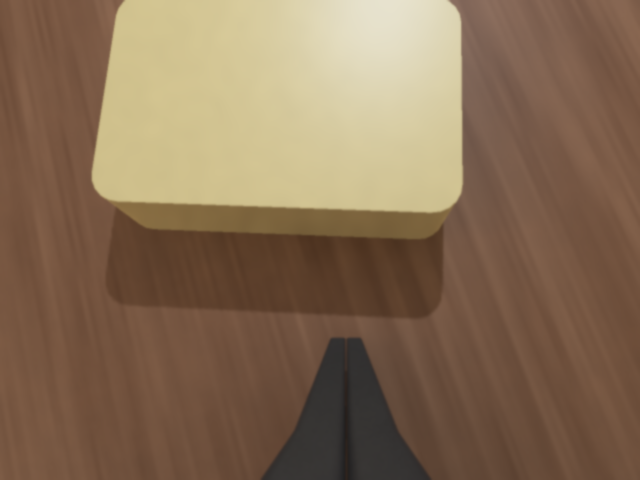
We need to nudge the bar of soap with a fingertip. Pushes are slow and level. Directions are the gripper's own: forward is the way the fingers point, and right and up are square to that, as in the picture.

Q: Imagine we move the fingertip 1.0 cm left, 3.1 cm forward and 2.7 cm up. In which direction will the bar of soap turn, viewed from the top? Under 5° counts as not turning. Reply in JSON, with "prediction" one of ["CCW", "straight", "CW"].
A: {"prediction": "straight"}

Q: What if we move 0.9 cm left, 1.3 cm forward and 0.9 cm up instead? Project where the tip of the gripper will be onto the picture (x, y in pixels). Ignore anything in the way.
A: (311, 282)

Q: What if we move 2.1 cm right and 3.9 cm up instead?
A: (454, 208)
